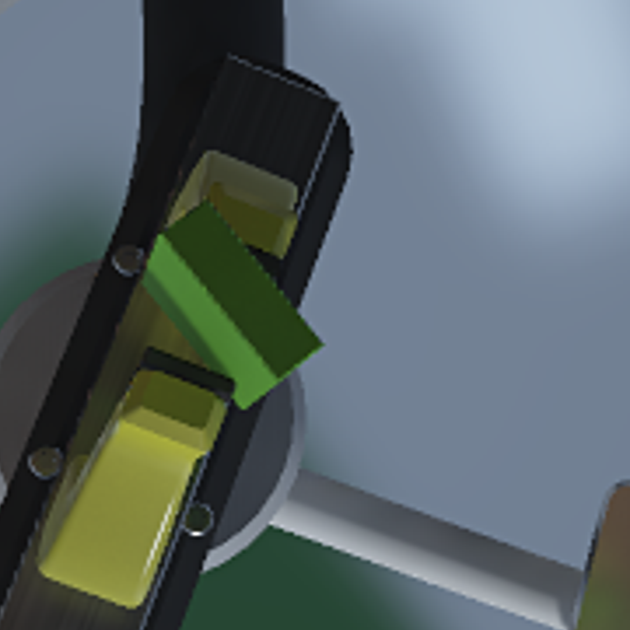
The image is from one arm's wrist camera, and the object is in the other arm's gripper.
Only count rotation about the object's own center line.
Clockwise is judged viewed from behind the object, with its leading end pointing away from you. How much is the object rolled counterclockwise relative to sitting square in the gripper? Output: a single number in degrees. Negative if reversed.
30

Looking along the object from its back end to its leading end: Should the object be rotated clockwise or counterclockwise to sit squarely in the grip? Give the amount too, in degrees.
30° clockwise

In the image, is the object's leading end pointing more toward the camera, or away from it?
toward

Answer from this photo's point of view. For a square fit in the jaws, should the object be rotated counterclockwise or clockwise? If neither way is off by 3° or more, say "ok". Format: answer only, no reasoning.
counterclockwise

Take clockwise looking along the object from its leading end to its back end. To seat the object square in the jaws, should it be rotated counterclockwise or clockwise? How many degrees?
30° counterclockwise
